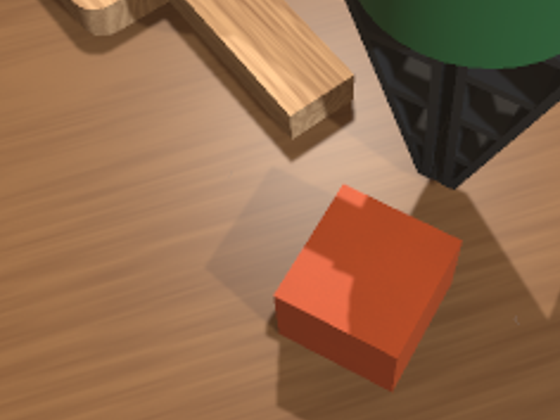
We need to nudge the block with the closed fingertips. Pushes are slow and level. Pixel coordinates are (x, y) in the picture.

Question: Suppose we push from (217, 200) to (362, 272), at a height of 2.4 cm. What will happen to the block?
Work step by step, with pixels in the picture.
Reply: In the picture, it goes mostly right.
The center of mass is at (367, 288). Projected to the push's height, it's at (368, 275).
The push's line passes through the center of mass.
Pushing right, through the center of mass, slides it with almost no turn.
Answer: It slides along with almost no turn.
